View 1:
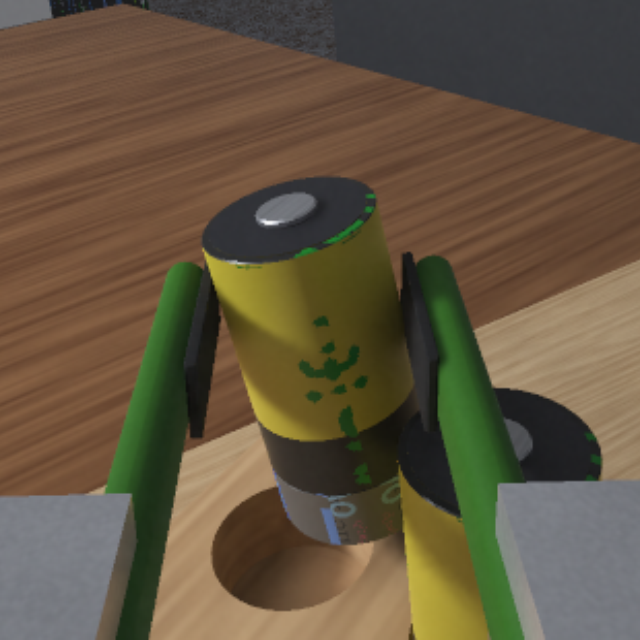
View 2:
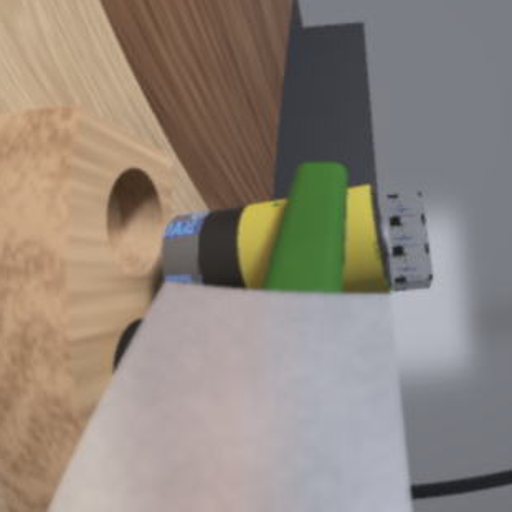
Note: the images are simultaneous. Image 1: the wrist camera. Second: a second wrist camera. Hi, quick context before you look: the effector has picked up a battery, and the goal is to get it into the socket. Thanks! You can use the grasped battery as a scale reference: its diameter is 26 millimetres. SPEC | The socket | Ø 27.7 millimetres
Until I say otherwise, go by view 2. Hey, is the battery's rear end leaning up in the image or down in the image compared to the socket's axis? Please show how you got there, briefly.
Tip at (188, 264)
50 mm back along its center line: (382, 239)
If it were straight, that would be at (385, 260)
The difference has a component of 21.4 px up in the image
At about 4.22 px/mm, that's 21.4 / 4.22 = 5.1 mm
Its rear end leans asin(5.1 / 50) = 6° that way, so its tip points down in the image
So: Up

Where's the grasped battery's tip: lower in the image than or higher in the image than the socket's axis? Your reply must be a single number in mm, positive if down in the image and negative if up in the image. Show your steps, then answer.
Tip at (188, 264), socket at (137, 222)
Gap along the axis ≈ 11.2 mm
Pushed straight in, it lands at (151, 263)
Its miss has a component of 40.6 px down in the image
Scale that way ≈ 3.83 px/mm
Offset = 40.6 / 3.83 = 10.6 mm
So: 10.6

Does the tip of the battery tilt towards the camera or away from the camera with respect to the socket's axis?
Away

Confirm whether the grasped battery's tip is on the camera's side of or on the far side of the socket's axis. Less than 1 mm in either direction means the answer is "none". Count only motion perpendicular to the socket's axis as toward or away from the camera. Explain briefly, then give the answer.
View 2: tip at (188, 264), socket at (137, 222)
View 1: tip at (360, 483), socket at (292, 541)
Let g be the gap along the axis, d the offset away from view 2's camera, and s the offset downward in view 2
s ≈ 10.6 mm
In view 2 it looks 12.8 mm out along the axis: 0.85 g + 0.53 d - 0.03 s = 12.8
In view 1 it looks 12.5 mm across the axis (right is positive): 0.66 d + 0.75 s = 12.5
Solving: g = 11.1 mm, d = 6.9 mm
So: Far side
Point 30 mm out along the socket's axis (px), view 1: (270, 393)
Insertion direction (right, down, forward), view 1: [0.11, 0.93, 0.35]
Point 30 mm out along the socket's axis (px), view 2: (247, 221)
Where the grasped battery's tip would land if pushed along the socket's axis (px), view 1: (366, 536)
